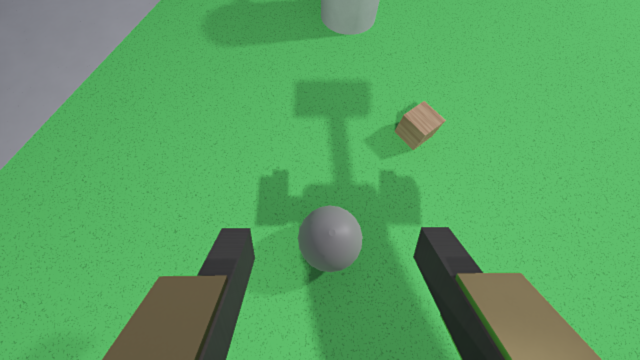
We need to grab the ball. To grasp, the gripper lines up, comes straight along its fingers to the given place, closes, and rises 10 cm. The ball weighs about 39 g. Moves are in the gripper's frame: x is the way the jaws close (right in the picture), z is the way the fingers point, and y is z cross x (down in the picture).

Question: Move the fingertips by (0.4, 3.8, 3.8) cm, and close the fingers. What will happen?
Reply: It slips out as the fingers close.

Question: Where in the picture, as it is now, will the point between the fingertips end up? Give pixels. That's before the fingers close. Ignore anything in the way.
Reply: (334, 245)
